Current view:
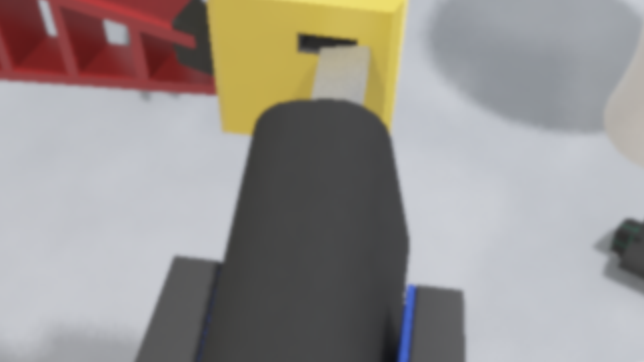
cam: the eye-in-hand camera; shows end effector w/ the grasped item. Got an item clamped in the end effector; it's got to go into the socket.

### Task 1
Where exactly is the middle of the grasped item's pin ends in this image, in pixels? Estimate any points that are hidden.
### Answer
[354, 88]
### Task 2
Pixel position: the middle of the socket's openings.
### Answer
[326, 84]
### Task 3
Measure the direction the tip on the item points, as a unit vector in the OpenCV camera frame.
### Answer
[0.11, -0.87, 0.47]
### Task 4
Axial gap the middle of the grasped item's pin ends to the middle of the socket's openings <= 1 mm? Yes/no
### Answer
yes
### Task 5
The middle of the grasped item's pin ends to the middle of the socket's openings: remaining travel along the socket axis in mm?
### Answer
0 mm
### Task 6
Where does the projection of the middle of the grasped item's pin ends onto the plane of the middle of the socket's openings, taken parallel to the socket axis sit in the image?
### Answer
[354, 86]
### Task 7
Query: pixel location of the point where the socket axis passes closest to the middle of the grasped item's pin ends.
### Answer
[326, 86]
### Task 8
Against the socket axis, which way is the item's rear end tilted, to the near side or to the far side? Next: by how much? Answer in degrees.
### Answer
far side, 1.0 deg
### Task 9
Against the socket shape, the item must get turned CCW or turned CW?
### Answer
CW
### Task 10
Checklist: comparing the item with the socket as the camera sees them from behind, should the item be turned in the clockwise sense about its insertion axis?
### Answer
Yes
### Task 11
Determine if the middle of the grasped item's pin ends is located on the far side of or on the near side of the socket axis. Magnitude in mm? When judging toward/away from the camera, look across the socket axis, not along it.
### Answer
near side, 1 mm
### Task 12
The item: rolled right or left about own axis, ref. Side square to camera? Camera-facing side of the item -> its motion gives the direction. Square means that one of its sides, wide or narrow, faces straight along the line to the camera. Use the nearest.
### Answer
left
